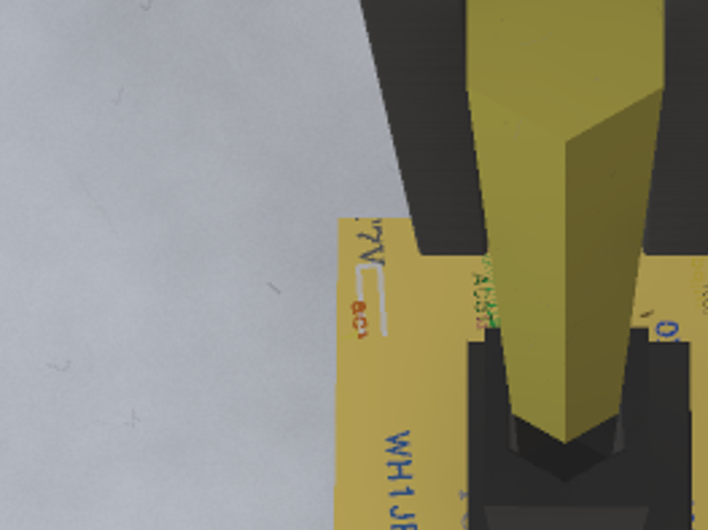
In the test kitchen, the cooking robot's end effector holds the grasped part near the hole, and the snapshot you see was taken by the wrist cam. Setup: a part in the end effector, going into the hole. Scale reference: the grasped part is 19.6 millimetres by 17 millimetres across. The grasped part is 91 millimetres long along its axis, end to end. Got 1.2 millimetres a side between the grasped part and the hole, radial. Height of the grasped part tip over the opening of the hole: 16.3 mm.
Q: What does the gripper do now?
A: It's lined up and straight, so guide it straight in.
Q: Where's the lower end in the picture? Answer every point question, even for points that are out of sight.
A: (565, 382)
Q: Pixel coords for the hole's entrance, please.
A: (566, 416)
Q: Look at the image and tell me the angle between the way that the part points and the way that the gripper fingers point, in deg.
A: 16 deg
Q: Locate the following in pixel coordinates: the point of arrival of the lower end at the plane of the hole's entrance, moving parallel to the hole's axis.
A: (564, 415)
